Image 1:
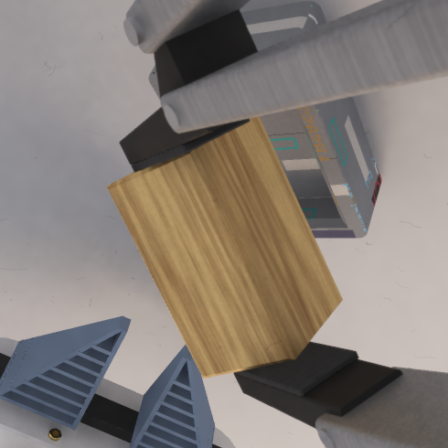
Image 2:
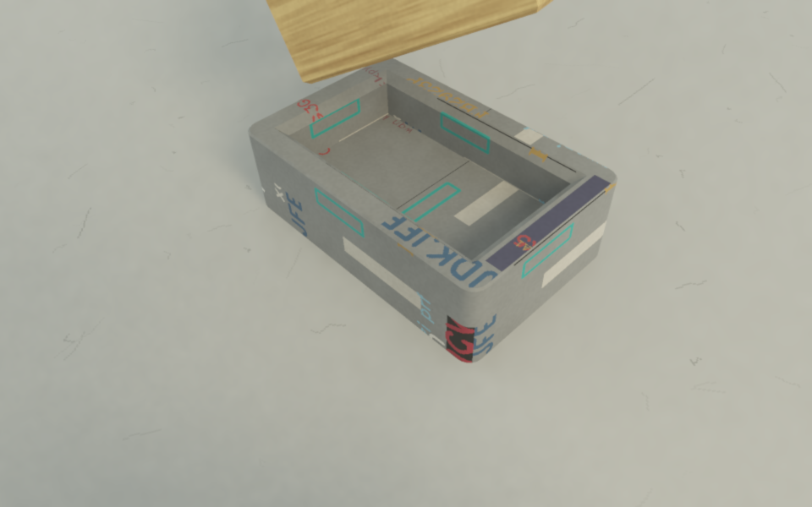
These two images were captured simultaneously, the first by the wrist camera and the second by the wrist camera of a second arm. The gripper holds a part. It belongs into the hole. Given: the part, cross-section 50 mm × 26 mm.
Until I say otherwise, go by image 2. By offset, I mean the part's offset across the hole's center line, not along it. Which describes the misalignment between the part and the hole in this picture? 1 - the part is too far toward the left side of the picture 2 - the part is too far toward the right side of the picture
2

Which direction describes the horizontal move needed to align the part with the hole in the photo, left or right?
Left

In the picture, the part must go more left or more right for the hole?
More left

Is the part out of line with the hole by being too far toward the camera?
No

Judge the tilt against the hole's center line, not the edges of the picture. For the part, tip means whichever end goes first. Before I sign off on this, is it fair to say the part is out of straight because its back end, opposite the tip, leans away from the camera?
Yes

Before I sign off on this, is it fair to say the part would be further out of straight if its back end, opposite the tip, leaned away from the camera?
Yes

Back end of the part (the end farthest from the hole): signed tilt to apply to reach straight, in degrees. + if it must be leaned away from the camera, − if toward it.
-21.0°

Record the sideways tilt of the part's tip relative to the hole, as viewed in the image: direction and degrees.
Right, 20.4°

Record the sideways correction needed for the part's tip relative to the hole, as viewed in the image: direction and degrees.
Left, 20.4°

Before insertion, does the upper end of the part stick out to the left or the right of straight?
left
